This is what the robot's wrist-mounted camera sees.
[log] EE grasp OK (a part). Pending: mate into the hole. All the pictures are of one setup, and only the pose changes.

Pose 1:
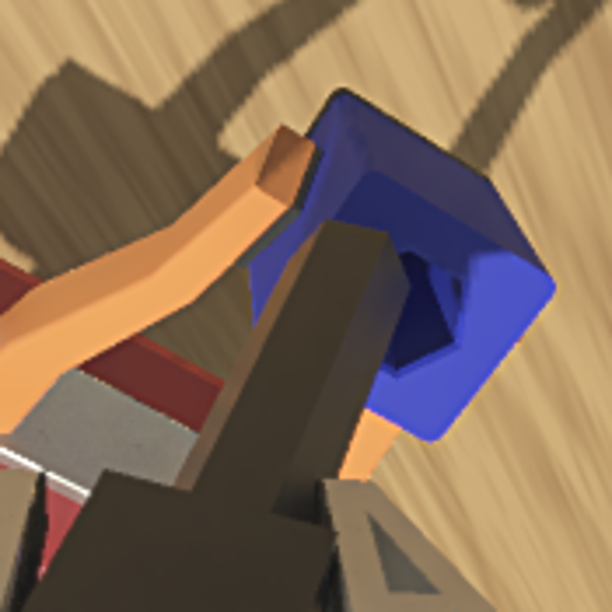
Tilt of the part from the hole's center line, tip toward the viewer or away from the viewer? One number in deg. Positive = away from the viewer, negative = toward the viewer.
-4
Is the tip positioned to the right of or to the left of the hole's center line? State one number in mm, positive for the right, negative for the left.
-4.2
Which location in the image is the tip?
(349, 272)
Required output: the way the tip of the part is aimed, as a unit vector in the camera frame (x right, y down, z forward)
[0.32, -0.64, 0.70]
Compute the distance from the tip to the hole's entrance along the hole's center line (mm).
6.8

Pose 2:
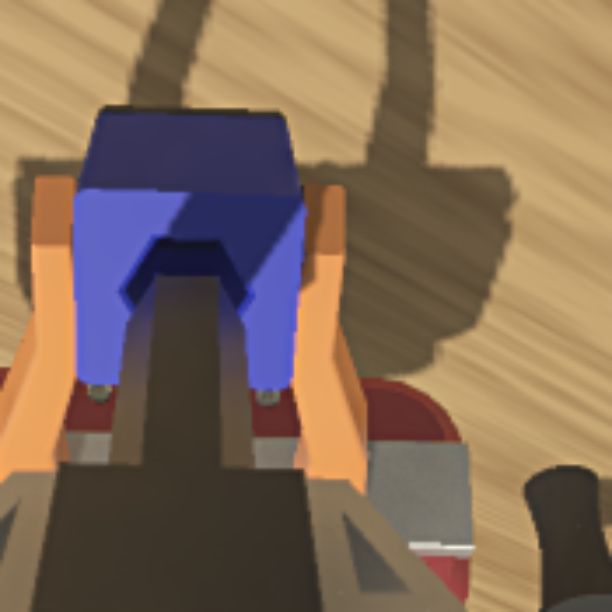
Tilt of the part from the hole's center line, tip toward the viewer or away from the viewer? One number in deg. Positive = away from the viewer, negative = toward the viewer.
0
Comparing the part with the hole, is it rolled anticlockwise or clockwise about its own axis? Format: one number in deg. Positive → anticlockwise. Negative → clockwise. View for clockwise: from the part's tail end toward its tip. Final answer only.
0
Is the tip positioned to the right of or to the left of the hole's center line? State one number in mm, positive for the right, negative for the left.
0.0
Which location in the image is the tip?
(185, 325)
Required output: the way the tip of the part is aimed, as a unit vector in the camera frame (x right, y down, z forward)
[0.01, -0.52, 0.86]
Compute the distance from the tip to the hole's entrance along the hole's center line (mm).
9.3

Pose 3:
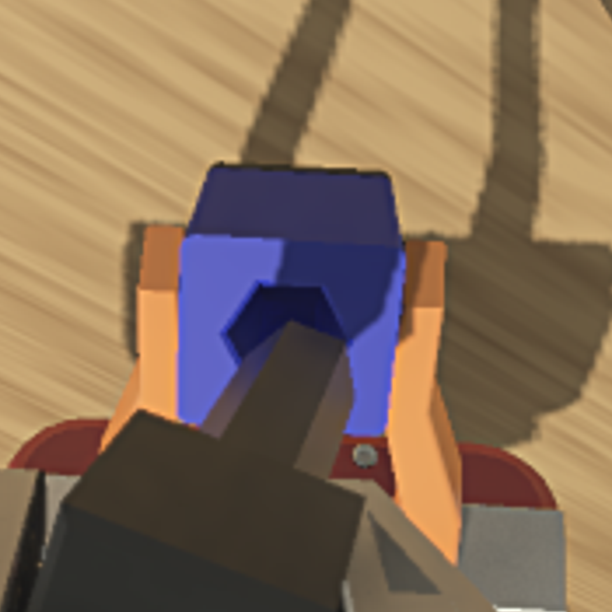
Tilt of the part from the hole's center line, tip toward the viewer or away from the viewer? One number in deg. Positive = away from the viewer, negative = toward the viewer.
5
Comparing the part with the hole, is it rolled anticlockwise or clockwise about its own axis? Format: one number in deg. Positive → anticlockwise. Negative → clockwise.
-16
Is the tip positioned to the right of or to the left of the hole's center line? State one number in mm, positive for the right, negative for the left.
1.9
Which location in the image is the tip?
(300, 377)
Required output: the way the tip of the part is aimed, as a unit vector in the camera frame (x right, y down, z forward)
[0.22, -0.38, 0.90]
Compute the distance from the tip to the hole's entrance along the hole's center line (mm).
12.3

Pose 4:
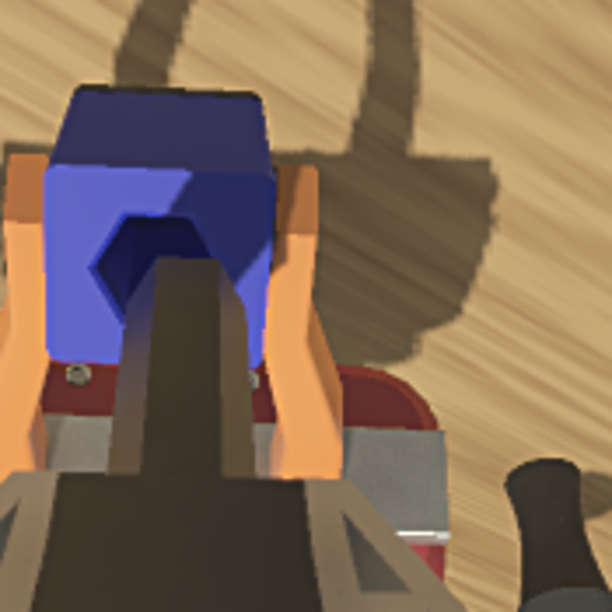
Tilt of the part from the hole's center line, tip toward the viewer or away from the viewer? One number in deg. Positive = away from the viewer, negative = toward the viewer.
-3
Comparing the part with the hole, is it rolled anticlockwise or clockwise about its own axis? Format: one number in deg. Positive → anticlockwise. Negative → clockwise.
1
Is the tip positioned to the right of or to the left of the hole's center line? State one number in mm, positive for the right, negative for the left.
3.5
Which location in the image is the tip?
(186, 306)
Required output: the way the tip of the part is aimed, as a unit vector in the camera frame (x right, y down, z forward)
[0.01, -0.56, 0.83]
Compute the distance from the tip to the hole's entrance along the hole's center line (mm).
10.7

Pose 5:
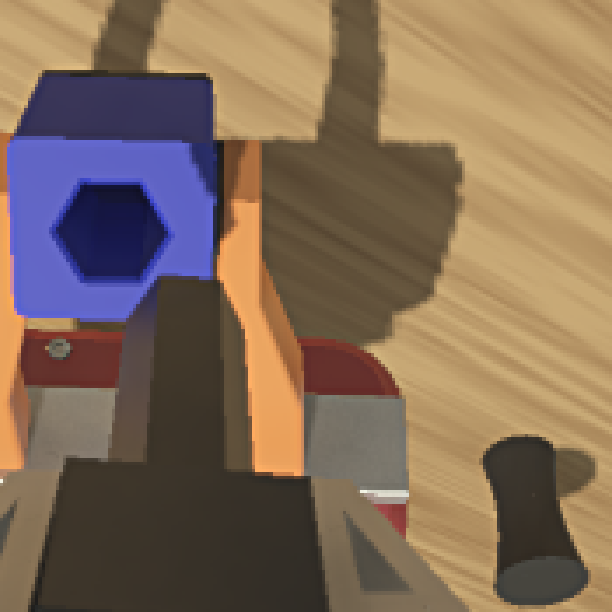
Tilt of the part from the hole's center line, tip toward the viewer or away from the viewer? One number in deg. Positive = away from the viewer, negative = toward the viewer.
0
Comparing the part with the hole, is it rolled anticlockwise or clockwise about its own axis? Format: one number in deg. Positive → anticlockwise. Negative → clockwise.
-3
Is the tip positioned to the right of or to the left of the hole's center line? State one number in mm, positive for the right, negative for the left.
9.8
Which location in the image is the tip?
(185, 325)
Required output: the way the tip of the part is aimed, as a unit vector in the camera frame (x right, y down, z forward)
[0.01, -0.52, 0.86]
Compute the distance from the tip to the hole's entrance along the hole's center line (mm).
28.8

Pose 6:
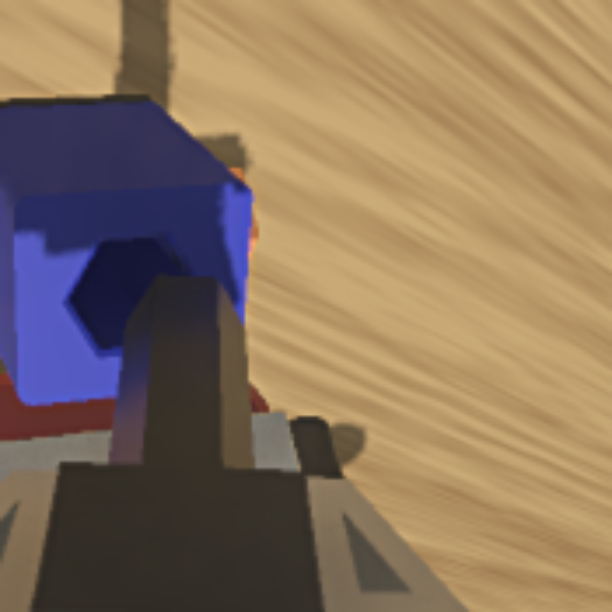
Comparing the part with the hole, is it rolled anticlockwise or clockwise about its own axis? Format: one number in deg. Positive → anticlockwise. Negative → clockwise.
0
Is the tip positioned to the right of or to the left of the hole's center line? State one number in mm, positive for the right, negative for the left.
5.1
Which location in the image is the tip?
(185, 325)
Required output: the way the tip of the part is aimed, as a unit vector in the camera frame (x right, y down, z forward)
[0.01, -0.52, 0.86]
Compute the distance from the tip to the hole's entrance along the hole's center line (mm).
2.2

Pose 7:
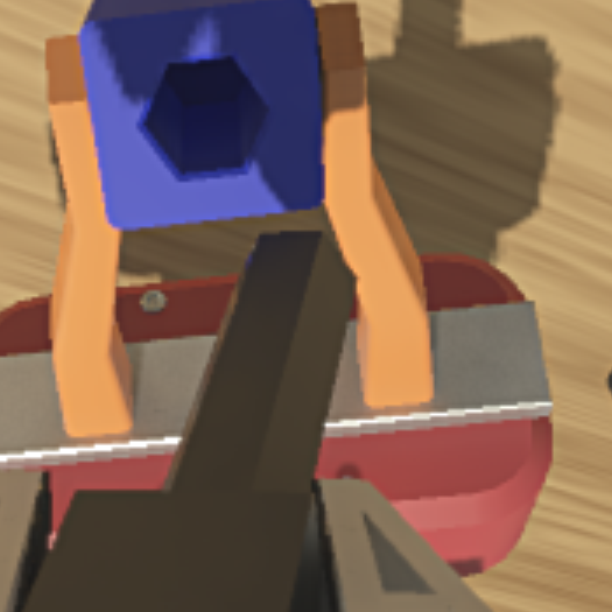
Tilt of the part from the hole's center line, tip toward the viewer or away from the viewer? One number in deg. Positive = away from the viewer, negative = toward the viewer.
-7
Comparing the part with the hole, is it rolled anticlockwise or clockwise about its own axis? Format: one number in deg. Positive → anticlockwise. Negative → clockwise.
1
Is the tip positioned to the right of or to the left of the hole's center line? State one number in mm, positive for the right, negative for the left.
8.1
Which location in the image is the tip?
(296, 279)
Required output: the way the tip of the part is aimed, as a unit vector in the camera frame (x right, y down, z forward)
[0.21, -0.63, 0.75]
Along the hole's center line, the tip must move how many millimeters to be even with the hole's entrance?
Hard to tell when looking along the axis: probably 10 to 27 mm. A look from the side would help.

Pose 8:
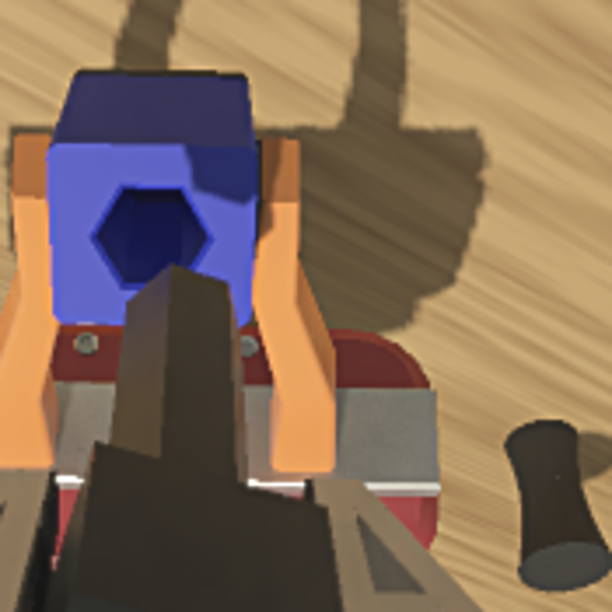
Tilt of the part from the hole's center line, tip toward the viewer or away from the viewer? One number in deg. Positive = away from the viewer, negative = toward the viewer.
0
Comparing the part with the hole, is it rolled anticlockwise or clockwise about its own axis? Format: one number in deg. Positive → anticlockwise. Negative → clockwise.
-17
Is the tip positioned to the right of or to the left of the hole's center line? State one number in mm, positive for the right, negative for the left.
4.3
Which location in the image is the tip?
(184, 319)
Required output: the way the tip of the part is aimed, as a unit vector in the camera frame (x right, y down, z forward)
[0.01, -0.53, 0.85]
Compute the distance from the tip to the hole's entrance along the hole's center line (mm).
26.7
